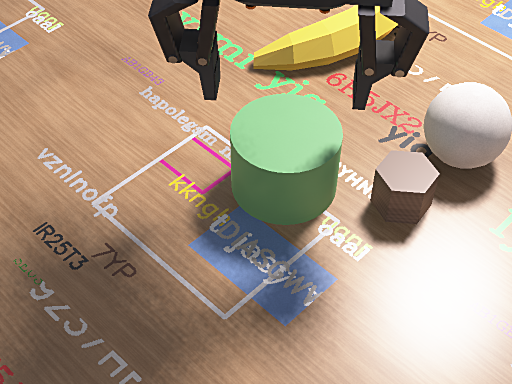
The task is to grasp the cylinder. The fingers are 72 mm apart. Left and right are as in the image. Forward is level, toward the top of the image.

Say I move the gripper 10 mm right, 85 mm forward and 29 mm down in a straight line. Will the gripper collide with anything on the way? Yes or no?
No
